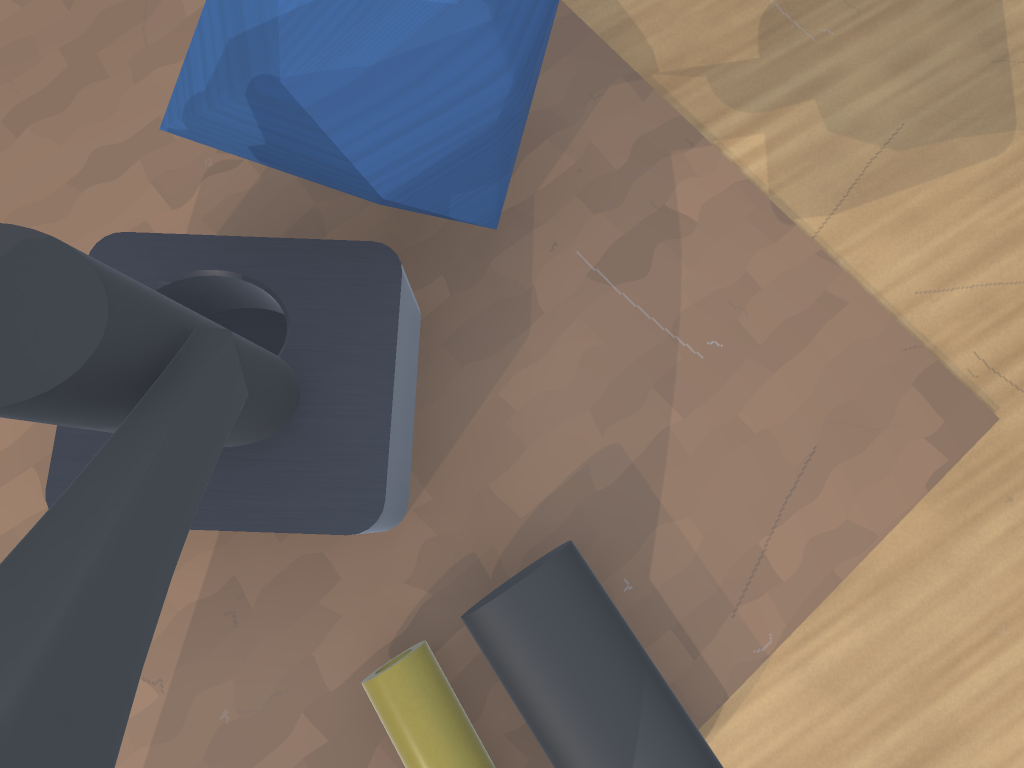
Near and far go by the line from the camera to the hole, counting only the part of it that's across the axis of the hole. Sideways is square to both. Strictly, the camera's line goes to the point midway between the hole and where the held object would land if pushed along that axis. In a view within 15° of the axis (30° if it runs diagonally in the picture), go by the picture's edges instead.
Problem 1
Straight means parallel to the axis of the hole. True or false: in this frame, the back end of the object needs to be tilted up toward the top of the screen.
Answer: True

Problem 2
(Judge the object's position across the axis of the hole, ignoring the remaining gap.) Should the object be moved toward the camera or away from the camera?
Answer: away from the camera

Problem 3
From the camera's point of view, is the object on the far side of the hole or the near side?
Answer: The near side

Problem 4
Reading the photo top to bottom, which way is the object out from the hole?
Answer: Toward the bottom
